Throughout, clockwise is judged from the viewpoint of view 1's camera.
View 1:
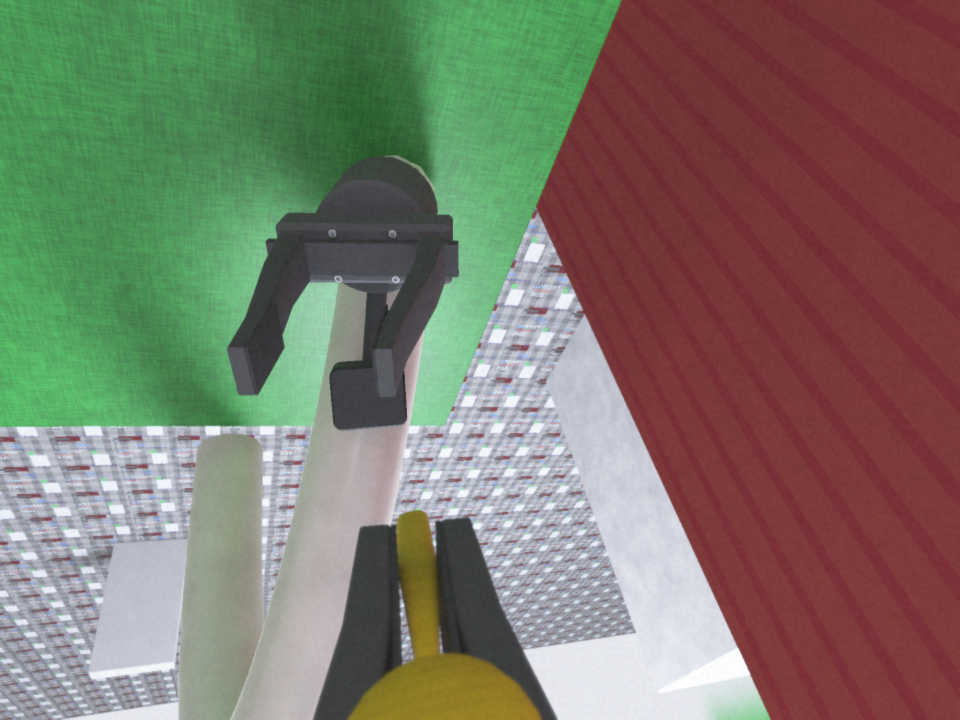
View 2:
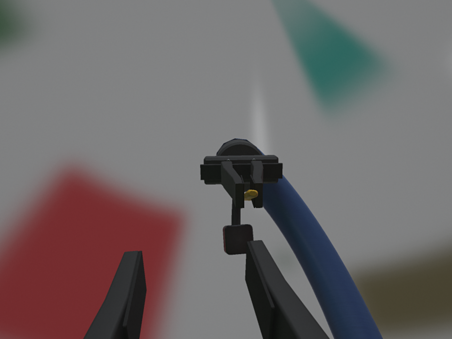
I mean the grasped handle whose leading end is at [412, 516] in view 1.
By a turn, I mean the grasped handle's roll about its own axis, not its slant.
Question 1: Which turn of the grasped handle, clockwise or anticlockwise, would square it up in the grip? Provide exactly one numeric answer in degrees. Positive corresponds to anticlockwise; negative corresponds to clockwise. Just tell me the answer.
-6

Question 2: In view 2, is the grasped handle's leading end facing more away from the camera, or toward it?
toward
